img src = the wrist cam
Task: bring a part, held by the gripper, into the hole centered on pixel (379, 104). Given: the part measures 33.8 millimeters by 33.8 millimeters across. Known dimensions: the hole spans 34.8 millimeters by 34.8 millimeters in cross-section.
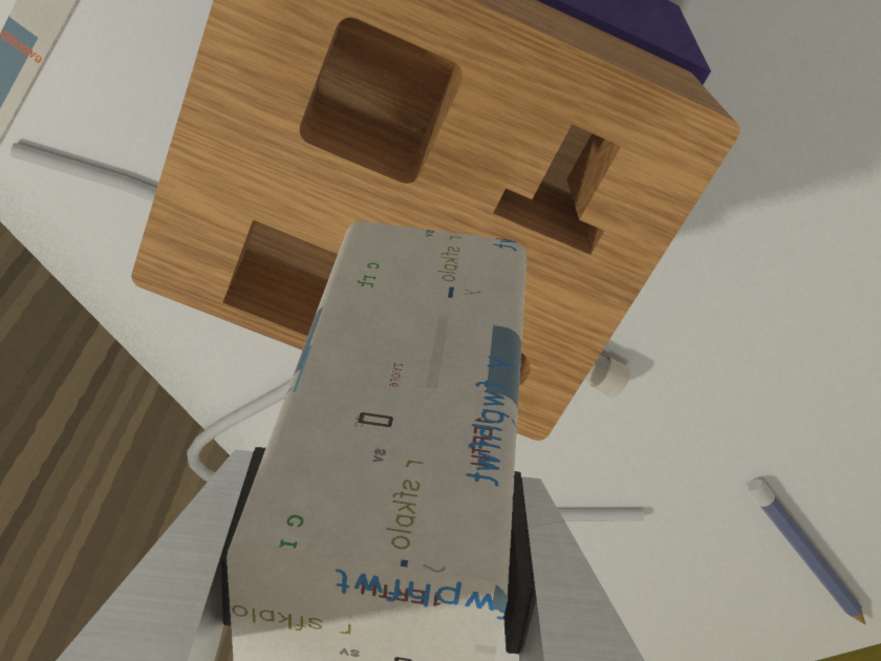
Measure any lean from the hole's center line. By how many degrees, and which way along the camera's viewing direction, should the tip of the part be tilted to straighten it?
7° away from the camera

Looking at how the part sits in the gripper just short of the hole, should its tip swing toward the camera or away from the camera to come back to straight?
Its tip should swing 7° away from the camera.

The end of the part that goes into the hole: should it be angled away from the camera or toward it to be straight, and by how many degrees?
Away from the camera, 7°

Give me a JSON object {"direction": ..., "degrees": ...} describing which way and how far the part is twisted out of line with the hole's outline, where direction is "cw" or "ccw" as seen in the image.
{"direction": "ccw", "degrees": 18}

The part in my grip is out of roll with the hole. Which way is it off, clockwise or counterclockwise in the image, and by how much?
Counterclockwise, by 18°.

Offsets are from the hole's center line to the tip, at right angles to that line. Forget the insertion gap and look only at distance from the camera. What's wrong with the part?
Too far from the camera.

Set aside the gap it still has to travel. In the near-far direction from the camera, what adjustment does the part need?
Move it nearer the camera.

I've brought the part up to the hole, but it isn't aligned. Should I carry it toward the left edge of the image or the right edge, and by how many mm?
The left edge, 16.6 mm

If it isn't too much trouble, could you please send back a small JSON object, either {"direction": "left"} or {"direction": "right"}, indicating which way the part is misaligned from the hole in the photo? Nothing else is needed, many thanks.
{"direction": "right"}

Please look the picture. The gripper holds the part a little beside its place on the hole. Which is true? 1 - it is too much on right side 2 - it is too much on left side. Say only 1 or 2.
1

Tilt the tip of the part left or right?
Left

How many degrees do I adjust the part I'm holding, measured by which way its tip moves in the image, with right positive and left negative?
-4°

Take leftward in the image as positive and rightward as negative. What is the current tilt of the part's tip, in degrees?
-4°
